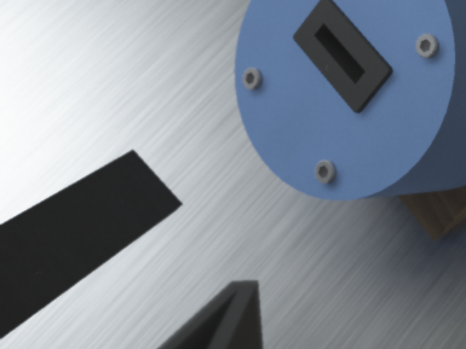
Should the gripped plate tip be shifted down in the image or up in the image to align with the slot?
up

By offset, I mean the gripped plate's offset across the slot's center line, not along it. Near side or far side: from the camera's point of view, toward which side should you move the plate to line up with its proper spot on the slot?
Near side

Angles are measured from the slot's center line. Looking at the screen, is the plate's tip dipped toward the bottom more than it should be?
No

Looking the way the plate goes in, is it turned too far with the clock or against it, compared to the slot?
With it

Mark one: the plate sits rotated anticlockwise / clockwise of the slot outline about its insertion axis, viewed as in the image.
clockwise

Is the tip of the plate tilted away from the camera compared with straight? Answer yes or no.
yes

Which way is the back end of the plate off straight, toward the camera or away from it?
Toward the camera, by 16°.

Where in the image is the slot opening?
(339, 53)

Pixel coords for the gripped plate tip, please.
(154, 180)

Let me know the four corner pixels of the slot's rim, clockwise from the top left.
(323, 22), (365, 71), (355, 84), (313, 35)

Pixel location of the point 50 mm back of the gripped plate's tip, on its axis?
(22, 265)

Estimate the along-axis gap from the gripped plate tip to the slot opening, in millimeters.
39 mm

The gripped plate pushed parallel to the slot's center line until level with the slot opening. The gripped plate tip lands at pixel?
(259, 173)
